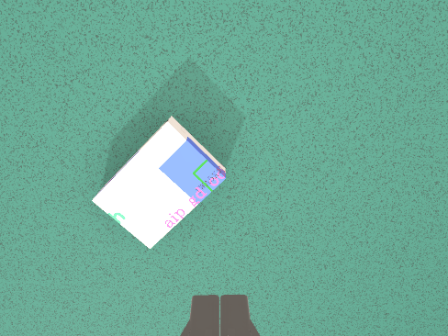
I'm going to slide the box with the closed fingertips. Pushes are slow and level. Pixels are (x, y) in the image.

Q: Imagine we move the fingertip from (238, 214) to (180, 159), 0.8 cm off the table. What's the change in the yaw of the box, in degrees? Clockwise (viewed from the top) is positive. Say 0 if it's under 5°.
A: -37
